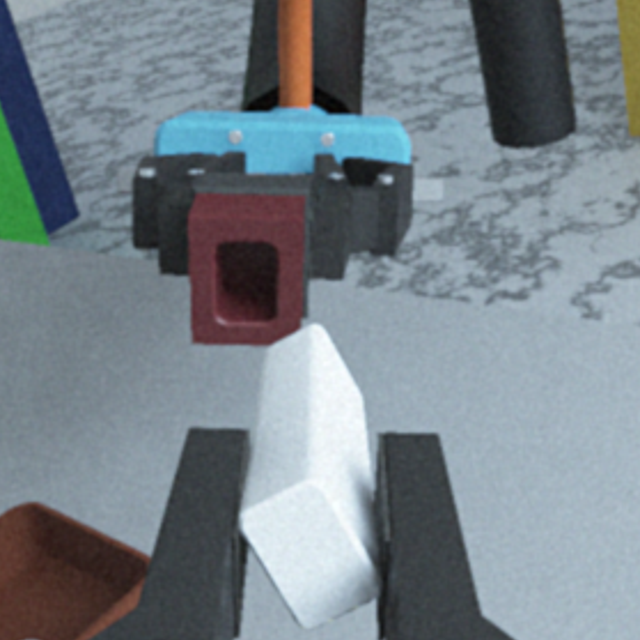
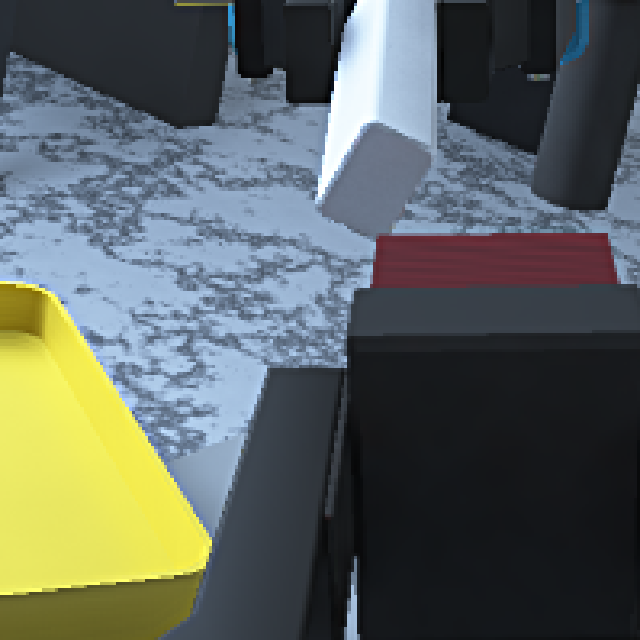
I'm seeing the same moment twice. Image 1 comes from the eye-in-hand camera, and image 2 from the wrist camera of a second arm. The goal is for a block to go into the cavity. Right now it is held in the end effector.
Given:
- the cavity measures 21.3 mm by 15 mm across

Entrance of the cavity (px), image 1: [245, 284]
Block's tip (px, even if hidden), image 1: [313, 376]
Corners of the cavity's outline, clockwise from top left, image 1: [214, 242], [276, 244], [276, 324], [215, 322]
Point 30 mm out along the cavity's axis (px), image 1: [235, 340]
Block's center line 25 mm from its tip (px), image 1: [312, 425]
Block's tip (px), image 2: [375, 184]
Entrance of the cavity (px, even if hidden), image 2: [493, 361]
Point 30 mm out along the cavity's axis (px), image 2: [488, 265]
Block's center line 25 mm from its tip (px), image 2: [382, 111]
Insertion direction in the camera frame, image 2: [0.03, 0.31, -0.95]
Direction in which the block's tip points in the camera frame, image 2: [0.03, 0.46, -0.88]
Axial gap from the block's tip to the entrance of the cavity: 53 mm
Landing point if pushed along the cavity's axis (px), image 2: [352, 332]
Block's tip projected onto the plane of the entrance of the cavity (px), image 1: [316, 269]
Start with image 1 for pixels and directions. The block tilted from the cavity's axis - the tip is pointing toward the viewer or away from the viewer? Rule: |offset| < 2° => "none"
Away
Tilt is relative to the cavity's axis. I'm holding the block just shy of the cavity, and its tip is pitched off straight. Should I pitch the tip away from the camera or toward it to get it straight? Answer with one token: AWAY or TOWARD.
TOWARD
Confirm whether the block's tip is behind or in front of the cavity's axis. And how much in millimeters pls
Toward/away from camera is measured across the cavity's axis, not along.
6 mm in front
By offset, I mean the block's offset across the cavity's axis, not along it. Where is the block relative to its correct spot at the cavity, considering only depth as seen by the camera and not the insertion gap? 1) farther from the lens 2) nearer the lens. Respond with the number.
2
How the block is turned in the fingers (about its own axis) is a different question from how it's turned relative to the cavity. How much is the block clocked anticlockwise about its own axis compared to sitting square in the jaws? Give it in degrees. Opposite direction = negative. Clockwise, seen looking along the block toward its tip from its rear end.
30
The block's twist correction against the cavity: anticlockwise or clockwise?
The twist correction is clockwise.
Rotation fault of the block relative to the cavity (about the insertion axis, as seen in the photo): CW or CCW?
CCW
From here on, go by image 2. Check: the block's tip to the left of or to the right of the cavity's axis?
Left
